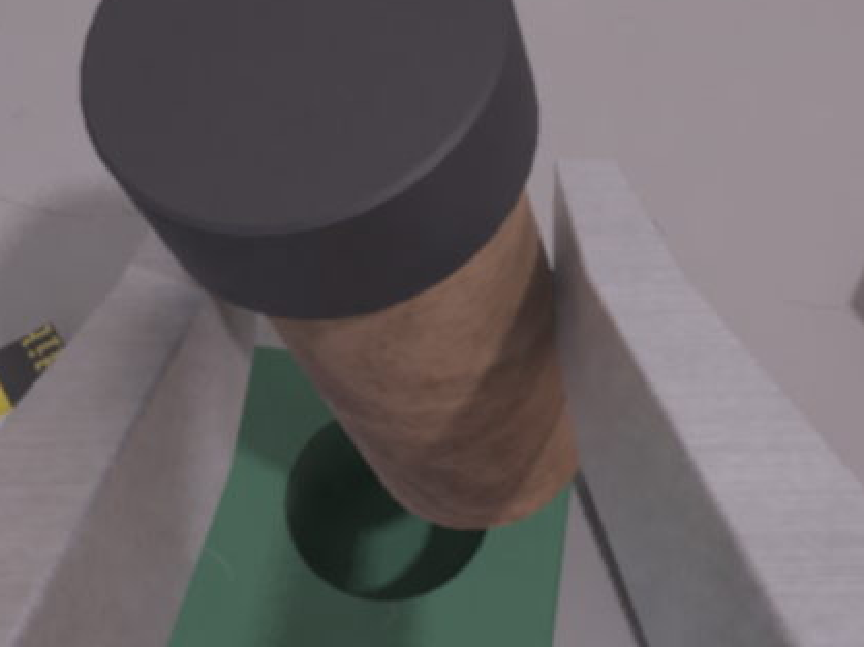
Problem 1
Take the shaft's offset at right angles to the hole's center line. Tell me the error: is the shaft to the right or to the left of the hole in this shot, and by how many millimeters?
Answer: To the right, 11.2 millimeters

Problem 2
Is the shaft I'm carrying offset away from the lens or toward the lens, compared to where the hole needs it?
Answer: It's offset away from the lens.

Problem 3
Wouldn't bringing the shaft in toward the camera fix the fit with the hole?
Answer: Yes

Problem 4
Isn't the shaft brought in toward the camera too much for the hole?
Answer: No

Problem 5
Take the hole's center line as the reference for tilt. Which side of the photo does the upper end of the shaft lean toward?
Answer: The left.

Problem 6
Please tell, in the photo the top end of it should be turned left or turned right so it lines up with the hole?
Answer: right
